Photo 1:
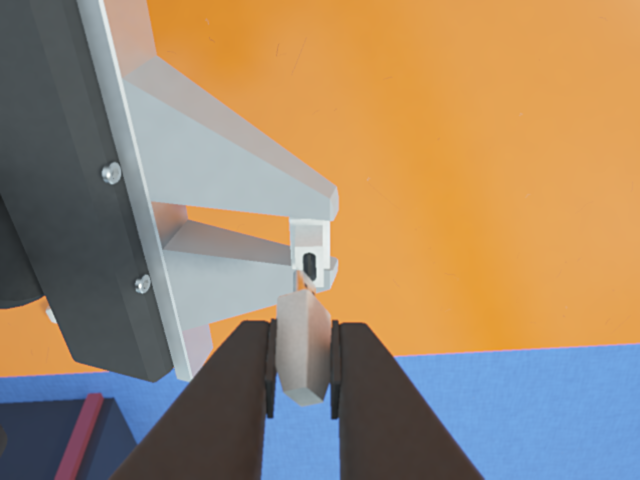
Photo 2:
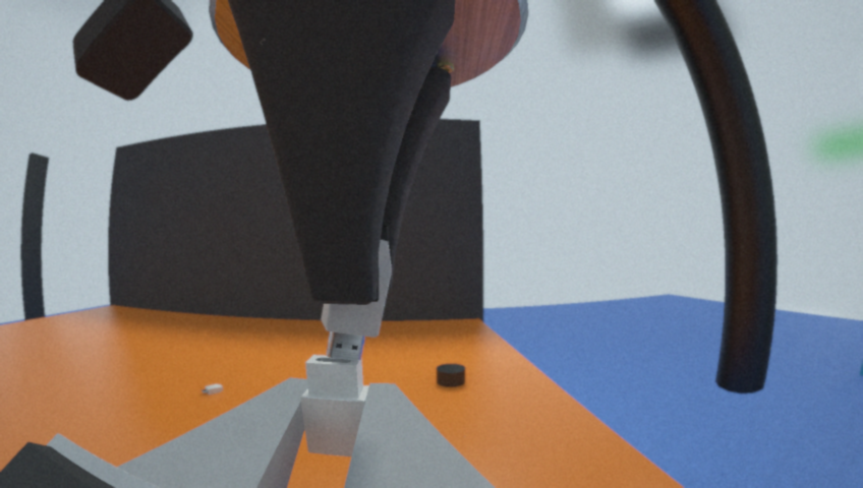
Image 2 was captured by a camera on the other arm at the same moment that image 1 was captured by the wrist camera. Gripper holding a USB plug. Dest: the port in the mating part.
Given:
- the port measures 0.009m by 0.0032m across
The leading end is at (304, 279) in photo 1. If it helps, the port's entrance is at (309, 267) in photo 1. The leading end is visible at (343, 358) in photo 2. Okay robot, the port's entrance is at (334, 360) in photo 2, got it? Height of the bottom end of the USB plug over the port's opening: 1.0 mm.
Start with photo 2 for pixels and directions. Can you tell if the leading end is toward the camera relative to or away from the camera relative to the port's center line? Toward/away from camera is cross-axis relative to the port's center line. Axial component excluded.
Toward
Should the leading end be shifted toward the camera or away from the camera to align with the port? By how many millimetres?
1.8 mm away
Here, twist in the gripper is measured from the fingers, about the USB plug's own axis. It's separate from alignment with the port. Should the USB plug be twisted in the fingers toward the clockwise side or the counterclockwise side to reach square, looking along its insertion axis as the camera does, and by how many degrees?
the clockwise side, 27 degrees
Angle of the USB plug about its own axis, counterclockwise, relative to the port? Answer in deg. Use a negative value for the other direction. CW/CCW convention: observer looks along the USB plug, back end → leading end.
25
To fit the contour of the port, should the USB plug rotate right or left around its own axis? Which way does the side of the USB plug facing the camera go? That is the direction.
Left
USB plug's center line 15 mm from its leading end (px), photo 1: (304, 337)
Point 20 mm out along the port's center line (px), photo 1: (308, 334)
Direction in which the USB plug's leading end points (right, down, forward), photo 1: [-0.01, -0.78, 0.63]
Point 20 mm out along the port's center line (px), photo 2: (330, 274)
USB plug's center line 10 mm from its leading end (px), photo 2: (351, 316)
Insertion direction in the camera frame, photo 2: [0.01, 1.00, -0.02]
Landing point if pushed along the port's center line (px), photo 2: (343, 362)
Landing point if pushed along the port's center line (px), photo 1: (304, 276)
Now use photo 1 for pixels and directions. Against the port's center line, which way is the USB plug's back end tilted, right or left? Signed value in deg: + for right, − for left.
1
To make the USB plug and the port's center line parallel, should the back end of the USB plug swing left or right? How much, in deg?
1° left
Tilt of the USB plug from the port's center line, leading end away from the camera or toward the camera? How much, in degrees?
13° toward
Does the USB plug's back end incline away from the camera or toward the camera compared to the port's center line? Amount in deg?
13° away
